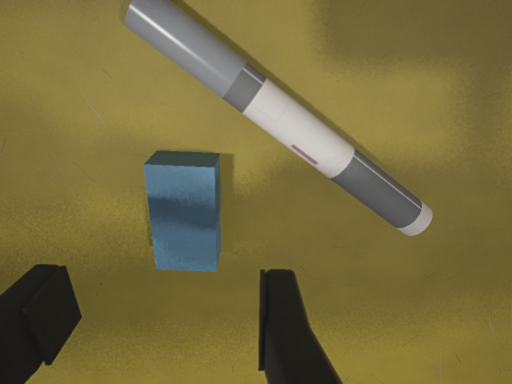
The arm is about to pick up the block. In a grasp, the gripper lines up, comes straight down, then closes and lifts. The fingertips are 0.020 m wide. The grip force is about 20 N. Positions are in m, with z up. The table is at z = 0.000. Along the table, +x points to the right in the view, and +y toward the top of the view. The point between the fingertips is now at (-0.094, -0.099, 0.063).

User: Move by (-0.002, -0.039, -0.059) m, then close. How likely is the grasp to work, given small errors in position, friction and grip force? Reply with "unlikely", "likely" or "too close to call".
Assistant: too close to call

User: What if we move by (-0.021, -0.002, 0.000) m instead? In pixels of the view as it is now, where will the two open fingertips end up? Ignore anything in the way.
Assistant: (6, 295) and (188, 299)

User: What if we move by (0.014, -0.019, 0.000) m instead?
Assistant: (133, 337) and (303, 341)

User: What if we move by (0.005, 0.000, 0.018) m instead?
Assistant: (56, 346) and (280, 352)
